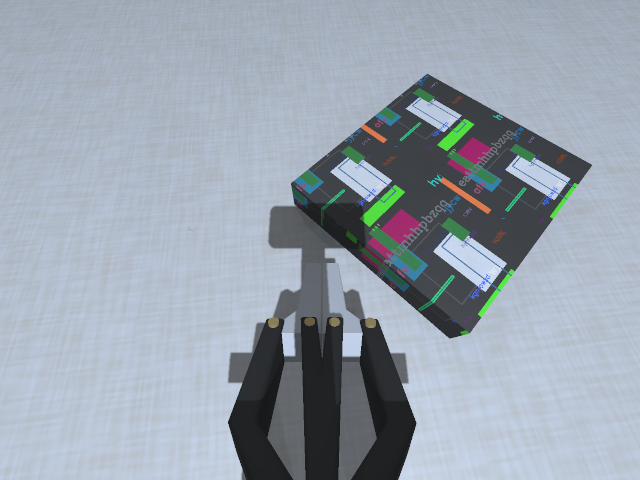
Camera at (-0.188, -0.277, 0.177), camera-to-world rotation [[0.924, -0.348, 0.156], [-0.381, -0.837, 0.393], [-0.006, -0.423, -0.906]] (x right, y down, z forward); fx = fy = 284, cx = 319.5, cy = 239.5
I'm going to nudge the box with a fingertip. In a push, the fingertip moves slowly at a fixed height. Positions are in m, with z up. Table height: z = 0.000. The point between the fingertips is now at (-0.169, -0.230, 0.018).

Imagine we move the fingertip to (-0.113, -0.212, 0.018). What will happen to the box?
It slides along with almost no turn.

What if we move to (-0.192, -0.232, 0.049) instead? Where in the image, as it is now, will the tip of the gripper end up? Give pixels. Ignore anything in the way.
(278, 278)

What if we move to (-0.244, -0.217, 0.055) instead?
(154, 287)

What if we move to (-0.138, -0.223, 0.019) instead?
(364, 246)
